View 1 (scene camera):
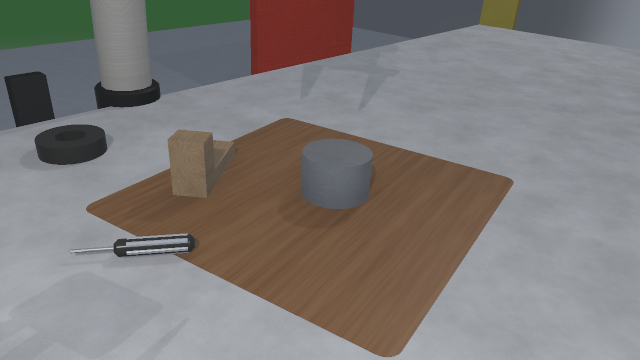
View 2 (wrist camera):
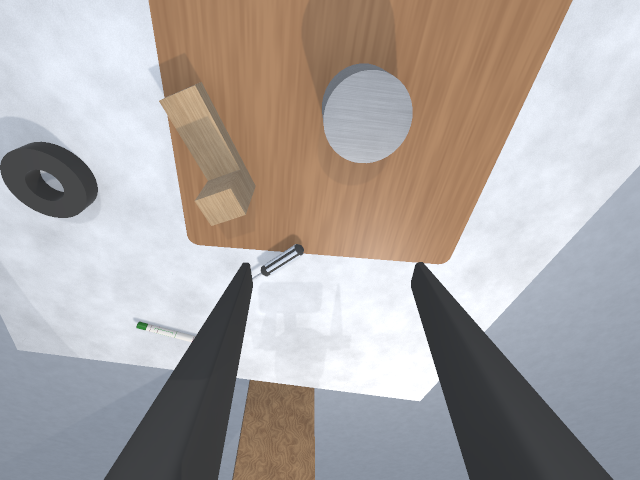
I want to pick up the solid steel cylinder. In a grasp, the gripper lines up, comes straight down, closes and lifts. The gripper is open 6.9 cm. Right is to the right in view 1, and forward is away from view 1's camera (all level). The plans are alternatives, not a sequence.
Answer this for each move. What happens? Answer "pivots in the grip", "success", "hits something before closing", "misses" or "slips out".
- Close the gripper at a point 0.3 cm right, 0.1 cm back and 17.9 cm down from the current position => hits something before closing
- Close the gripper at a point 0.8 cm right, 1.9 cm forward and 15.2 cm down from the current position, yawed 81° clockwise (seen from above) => slips out
